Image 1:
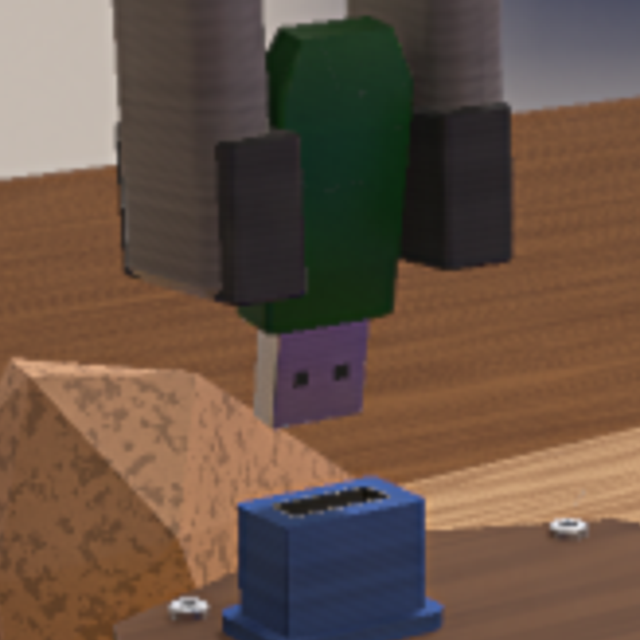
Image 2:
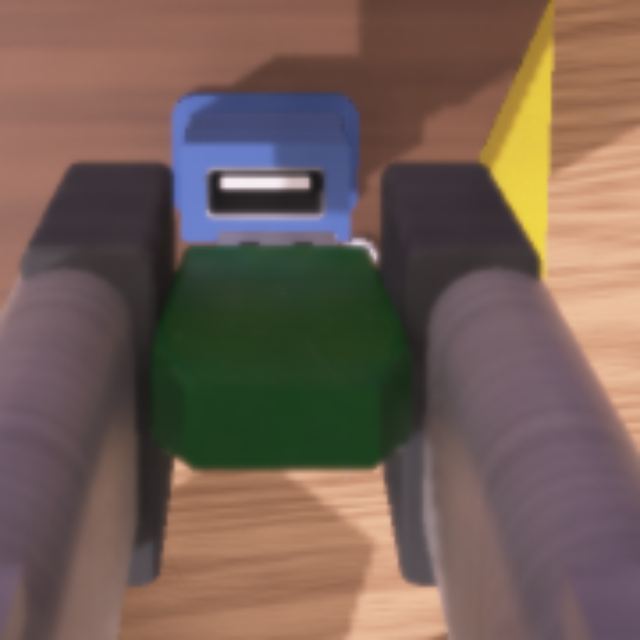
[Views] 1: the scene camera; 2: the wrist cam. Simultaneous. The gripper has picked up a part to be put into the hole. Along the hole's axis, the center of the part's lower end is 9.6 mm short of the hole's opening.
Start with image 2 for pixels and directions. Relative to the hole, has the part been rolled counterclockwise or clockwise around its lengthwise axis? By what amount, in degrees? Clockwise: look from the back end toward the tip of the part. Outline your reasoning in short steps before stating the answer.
Across its tip, its midline runs from [217, 253] to [334, 253]
Matched to the hole, that would run from [217, 253] to [334, 253]
So it's rolled about 0°
Answer: 0 degrees

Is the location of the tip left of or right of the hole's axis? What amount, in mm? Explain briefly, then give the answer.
Tip at [275, 253], hole at [265, 192]
Gap along the axis ≈ 9.6 mm
Pushed straight in, it lands at [274, 219]
Its miss has a component of 8.5 px right
Scale that way ≈ 9.01 px/mm
Offset = 8.5 / 9.01 = 0.9 mm
Answer: right, 0.9 mm

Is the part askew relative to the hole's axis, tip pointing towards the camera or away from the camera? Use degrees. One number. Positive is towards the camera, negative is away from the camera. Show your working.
Tip at [275, 253]
30 mm back along its center line: [279, 349]
If it were straight, that would be at [280, 411]
The difference has a component of 59.2 px towards the camera
At about 12.74 px/mm, that's 59.2 / 12.74 = 4.6 mm
Its back end leans asin(4.6 / 30) = 9° that way, so its tip points away from the camera
Answer: -9

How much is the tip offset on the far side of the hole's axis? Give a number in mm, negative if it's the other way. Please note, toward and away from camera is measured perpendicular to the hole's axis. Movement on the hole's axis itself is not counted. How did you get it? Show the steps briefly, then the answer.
Image 2: tip at [275, 253], hole at [265, 192]
Image 1: tip at [307, 415], hole at [330, 501]
Let g be the gap along the axis, d the offset away from image 2's camera, and s the offset to the right in image 2
s ≈ 0.9 mm
In image 2 it looks 6.1 mm out along the axis: 0.33 g + 0.94 d - 0.01 s = 6.1
In image 1 it looks 9.8 mm out along the axis: 0.96 g + 0.25 d - 0.16 s = 9.8
Solving: g = 9.5 mm, d = 3.2 mm
Answer: 3.2
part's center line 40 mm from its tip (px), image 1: [332, 69]
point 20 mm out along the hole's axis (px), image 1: [328, 329]
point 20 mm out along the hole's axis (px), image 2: [266, 265]
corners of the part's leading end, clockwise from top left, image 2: [217, 231], [334, 231], [334, 275], [216, 275]
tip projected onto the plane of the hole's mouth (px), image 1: [308, 496]

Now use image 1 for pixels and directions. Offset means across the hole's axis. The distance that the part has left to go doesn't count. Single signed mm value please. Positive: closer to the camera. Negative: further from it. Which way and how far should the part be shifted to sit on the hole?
2.1

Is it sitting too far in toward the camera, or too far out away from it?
Too far out away from it
